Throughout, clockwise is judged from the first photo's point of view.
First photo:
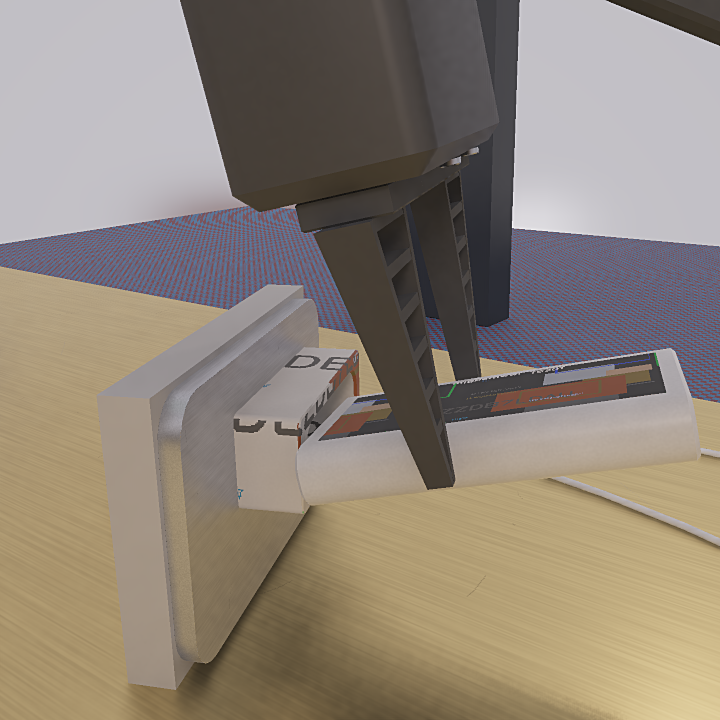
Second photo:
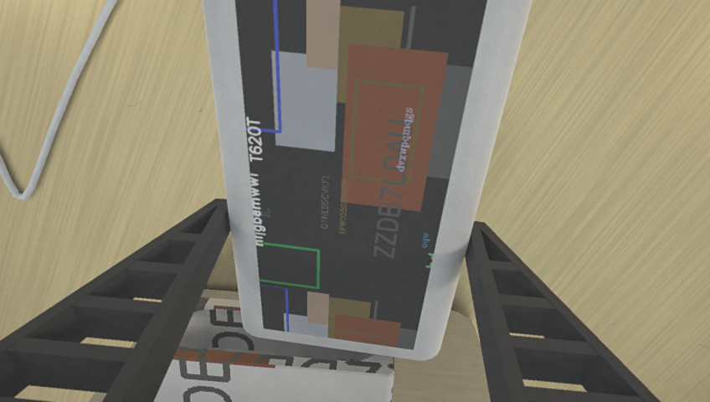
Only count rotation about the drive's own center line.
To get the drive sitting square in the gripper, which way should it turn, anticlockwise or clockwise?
anticlockwise
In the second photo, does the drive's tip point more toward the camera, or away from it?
away
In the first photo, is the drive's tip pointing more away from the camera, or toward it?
away
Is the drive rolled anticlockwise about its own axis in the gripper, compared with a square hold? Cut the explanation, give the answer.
no
